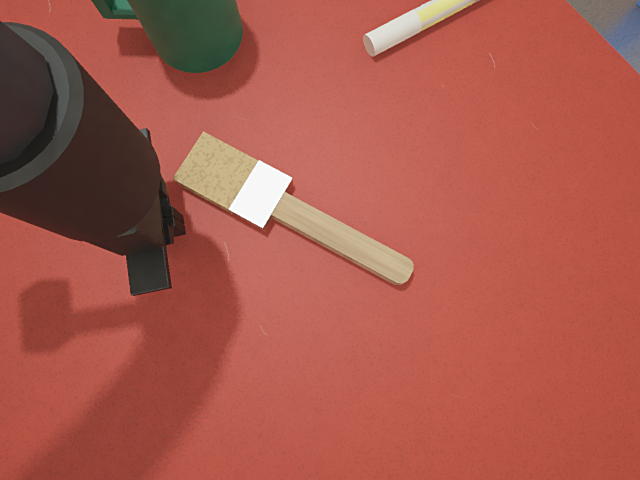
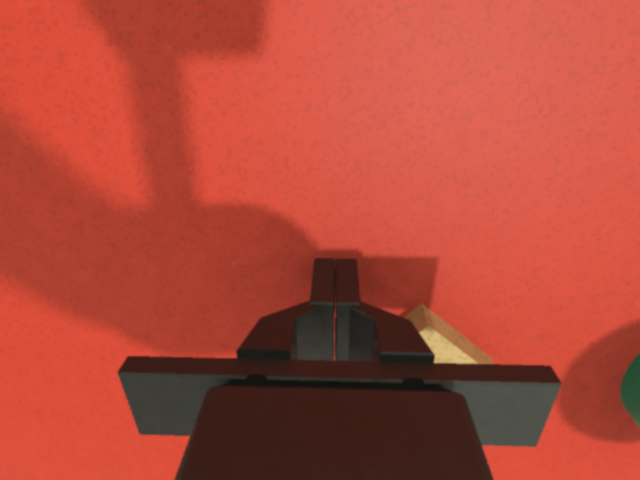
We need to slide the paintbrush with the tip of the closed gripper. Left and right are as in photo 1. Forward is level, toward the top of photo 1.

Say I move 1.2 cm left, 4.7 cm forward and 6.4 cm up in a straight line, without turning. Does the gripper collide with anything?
No.
